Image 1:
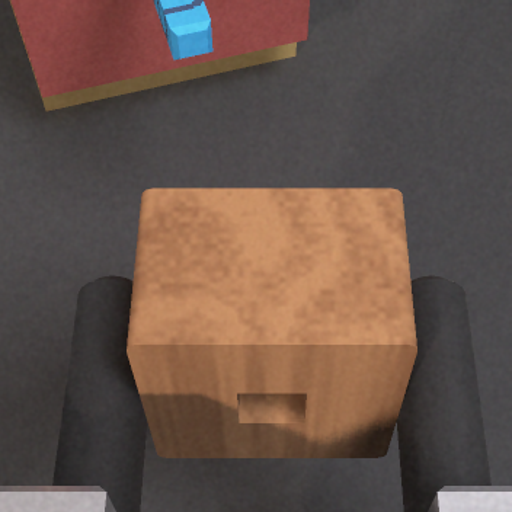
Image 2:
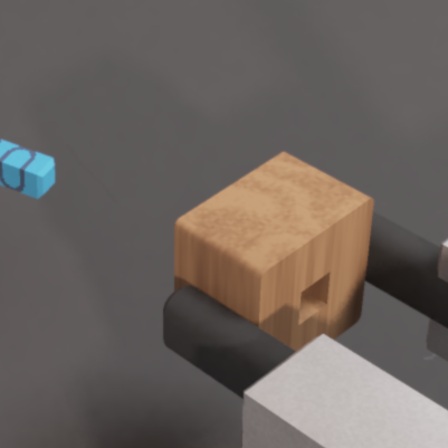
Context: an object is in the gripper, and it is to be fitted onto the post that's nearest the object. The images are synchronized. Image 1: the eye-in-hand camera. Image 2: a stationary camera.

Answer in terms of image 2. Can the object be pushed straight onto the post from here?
Not yet. Tilt the object's back end 9° up in the image and 15° away from the camera, pivoting on its leading end. Then guide it straight on.

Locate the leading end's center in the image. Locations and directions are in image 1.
[271, 263]

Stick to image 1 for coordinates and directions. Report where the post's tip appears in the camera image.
[193, 44]

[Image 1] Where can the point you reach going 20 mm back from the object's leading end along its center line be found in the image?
[271, 403]

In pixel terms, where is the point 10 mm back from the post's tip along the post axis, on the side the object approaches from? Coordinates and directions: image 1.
[211, 93]

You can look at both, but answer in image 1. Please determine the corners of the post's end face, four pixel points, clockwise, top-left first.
[177, 35], [206, 29], [208, 52], [180, 58]

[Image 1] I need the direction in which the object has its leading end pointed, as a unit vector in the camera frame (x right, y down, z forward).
[0.00, -0.87, 0.50]

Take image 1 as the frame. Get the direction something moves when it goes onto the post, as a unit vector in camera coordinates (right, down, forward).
[-0.29, -0.85, 0.43]

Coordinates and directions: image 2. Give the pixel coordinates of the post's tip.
[48, 179]

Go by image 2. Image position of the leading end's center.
[229, 247]

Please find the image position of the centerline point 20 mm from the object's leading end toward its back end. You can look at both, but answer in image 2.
[311, 296]

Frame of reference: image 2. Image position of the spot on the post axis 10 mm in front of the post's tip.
[92, 195]

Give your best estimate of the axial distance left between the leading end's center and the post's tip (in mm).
39.7 mm

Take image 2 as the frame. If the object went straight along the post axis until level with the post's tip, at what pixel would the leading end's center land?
[48, 181]

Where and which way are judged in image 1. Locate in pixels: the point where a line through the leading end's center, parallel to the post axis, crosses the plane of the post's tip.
[193, 46]

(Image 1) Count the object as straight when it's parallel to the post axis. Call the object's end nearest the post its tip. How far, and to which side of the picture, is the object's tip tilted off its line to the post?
16° to the right
